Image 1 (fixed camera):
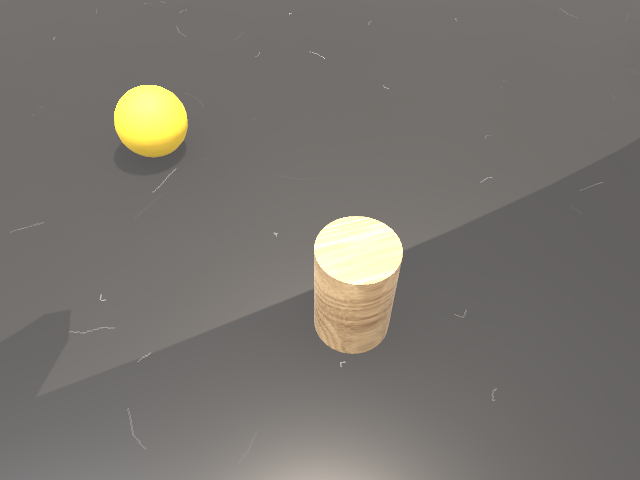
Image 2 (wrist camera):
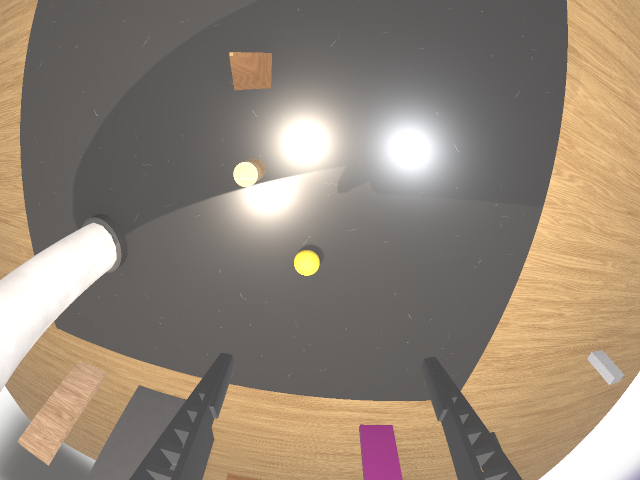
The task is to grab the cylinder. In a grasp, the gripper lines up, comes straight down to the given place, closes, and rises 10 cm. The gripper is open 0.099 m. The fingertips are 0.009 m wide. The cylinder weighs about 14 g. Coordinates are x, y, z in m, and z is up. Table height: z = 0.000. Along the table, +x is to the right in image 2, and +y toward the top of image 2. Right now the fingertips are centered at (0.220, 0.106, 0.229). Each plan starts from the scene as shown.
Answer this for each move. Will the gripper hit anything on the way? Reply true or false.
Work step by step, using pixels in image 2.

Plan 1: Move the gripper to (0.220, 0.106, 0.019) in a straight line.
Path of the gripper's tip: (329, 366) to (326, 230)
Height above the table: 0.229 m to 0.019 m
Nothing is in the way.
Answer: false

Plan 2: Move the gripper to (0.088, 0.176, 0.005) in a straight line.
Path of the gripper's tip: (329, 366) to (215, 170)
Height above the table: 0.229 m to 0.005 m
After 0.248 m, a finger hits the cylinder at (261, 173).
Answer: true

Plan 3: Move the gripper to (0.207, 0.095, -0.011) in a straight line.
Path of the gripper's tip: (329, 366) to (316, 231)
Height above the table: 0.229 m to -0.011 m
After 0.230 m, a finger hits the table at (357, 231).
Answer: true

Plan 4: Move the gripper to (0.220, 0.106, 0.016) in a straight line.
Path of the gripper's tip: (329, 366) to (326, 229)
Height above the table: 0.229 m to 0.016 m
Nothing is in the way.
Answer: false

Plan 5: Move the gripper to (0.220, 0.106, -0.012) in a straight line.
Path of the gripper's tip: (329, 366) to (326, 221)
Height above the table: 0.229 m to -0.012 m
After 0.229 m, a finger hits the table at (367, 222).
Answer: true
